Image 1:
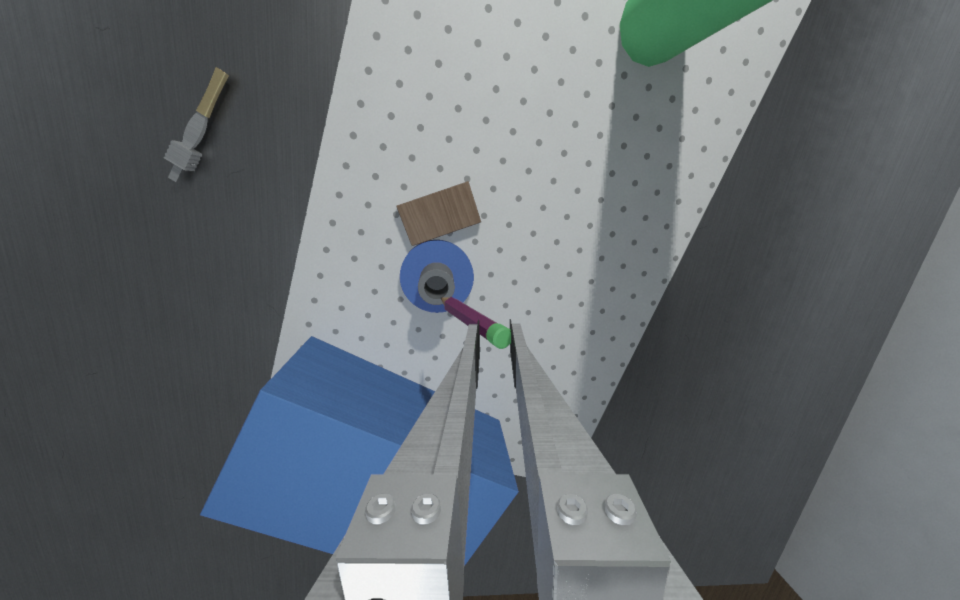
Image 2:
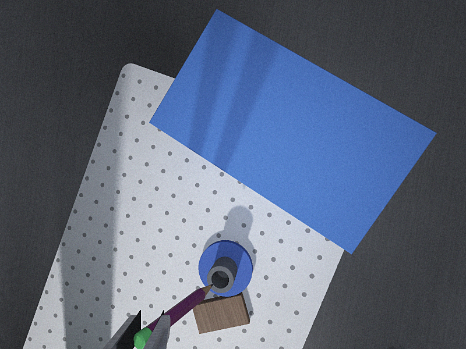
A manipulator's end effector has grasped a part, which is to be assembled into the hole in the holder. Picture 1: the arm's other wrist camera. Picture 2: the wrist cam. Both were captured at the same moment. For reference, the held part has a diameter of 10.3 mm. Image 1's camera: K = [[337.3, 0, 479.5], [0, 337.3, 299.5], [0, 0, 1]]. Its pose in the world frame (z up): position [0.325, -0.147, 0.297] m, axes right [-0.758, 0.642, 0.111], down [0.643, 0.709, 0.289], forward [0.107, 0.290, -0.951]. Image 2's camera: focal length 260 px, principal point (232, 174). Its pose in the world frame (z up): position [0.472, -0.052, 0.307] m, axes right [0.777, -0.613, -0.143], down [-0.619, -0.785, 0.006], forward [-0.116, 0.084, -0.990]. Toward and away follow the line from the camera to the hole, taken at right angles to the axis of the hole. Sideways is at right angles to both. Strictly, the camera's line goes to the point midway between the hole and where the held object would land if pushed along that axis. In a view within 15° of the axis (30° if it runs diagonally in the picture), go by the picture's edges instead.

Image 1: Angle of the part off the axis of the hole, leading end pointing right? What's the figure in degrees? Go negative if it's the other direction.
-19
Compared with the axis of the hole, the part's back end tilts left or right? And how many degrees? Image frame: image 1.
right, 19°
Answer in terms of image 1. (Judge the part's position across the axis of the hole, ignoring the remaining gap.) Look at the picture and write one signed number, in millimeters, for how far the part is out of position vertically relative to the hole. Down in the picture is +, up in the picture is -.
+2.6 mm
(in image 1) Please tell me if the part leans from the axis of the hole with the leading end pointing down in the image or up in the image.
down
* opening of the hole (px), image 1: (436, 287)
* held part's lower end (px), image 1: (441, 298)
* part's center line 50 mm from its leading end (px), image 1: (471, 317)
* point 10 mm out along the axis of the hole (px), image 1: (436, 291)
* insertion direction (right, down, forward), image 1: [-0.11, -0.29, 0.95]
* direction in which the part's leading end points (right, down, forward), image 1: [-0.43, -0.22, 0.88]
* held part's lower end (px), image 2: (212, 284)
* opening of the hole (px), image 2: (220, 279)
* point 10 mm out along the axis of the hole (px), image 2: (218, 283)
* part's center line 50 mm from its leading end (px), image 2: (176, 312)
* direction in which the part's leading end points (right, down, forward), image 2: [0.46, -0.04, 0.89]
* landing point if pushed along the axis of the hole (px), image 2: (216, 276)
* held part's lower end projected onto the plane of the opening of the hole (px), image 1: (441, 291)
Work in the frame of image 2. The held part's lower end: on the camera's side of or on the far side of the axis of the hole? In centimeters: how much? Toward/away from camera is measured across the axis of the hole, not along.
camera's side, 0.10 cm
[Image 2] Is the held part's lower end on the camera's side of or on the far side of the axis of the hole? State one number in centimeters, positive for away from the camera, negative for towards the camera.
-0.10
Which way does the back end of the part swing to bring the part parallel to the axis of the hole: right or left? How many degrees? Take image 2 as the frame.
right, 16°
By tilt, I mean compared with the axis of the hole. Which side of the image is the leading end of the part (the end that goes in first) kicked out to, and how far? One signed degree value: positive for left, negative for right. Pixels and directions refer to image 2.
-16°
